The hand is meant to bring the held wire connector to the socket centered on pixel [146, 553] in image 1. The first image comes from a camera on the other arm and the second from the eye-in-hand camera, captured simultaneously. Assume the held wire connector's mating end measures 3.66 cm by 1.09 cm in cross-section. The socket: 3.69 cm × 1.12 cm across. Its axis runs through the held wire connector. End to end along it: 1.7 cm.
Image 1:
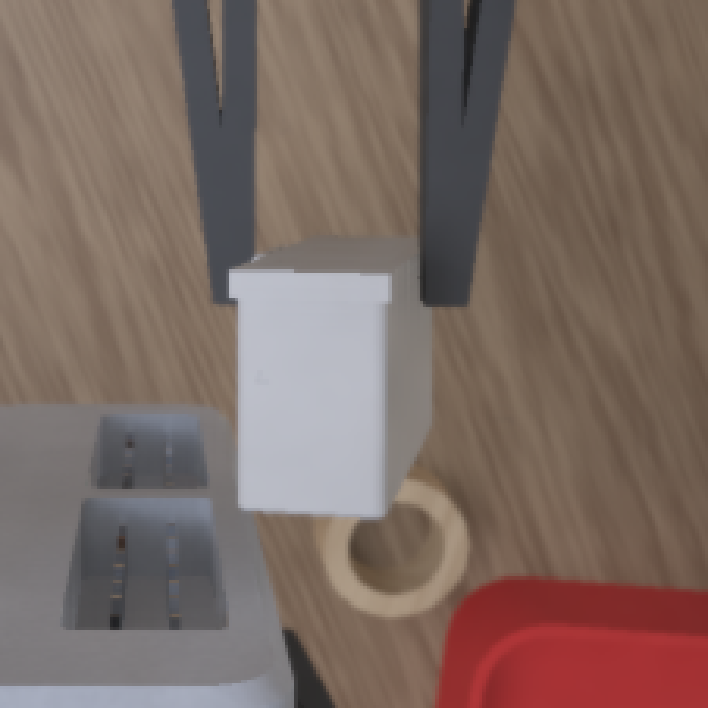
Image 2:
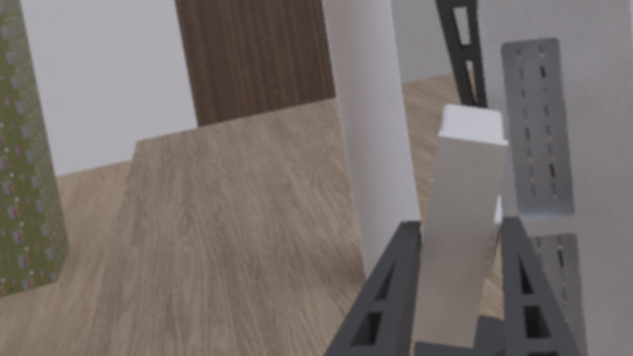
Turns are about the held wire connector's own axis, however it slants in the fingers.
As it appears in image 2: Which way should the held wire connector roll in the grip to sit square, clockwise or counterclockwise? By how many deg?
11° counterclockwise
